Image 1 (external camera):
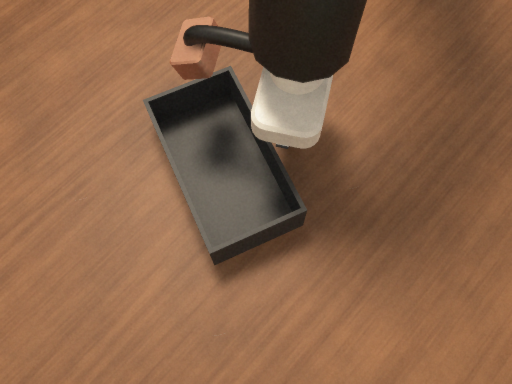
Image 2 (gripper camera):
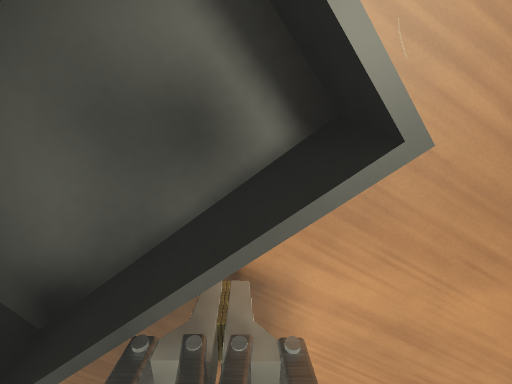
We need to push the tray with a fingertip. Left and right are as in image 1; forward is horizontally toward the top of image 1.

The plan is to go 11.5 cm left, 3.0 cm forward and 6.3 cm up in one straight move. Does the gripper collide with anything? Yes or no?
Yes
